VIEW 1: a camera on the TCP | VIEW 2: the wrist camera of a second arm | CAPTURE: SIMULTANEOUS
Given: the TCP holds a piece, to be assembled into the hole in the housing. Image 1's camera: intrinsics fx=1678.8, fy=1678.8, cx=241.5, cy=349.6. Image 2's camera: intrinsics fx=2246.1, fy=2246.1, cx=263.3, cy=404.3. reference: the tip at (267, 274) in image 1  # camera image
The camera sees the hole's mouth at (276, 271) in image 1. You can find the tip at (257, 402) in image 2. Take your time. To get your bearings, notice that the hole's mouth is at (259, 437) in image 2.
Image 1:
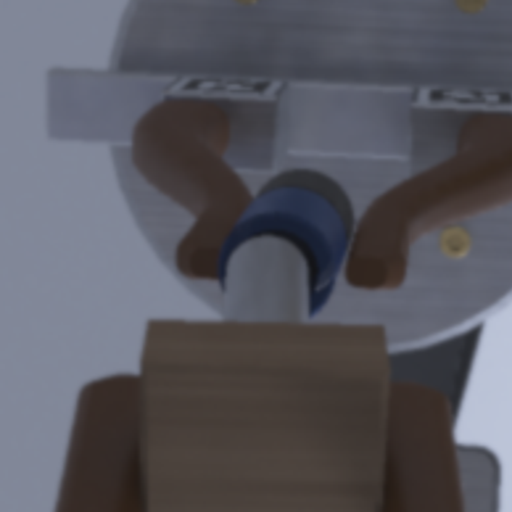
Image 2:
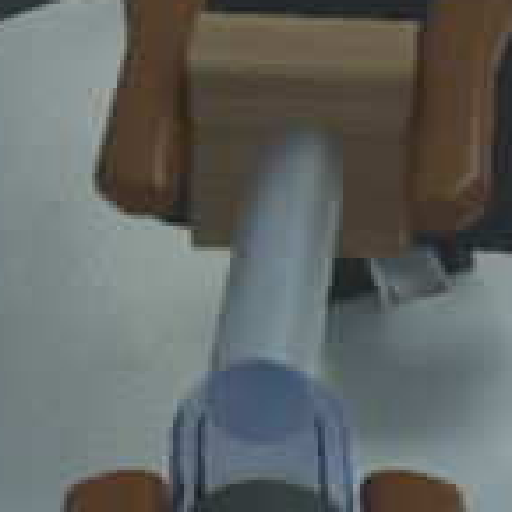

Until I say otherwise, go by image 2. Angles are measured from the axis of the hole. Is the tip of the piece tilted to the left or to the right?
The tip is tilted to the left.
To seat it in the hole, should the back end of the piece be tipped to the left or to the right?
left
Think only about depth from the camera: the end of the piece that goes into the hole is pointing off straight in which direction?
Away from the camera
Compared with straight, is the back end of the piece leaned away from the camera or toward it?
Toward the camera
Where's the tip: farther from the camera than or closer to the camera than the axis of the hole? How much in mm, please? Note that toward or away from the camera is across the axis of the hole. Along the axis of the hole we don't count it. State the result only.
farther, 1.3 mm
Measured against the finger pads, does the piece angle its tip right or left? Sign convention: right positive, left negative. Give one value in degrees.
0
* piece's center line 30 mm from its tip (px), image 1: (263, 435)
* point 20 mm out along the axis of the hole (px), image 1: (246, 329)
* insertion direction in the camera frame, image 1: [0.14, -0.27, 0.95]
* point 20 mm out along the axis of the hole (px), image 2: (255, 289)
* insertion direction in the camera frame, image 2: [0.01, 0.50, -0.87]
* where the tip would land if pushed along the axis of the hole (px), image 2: (259, 455)
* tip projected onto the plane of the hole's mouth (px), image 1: (276, 257)
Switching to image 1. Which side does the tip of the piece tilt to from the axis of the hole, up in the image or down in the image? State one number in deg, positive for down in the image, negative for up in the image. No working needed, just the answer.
-9
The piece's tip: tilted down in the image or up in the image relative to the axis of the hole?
up
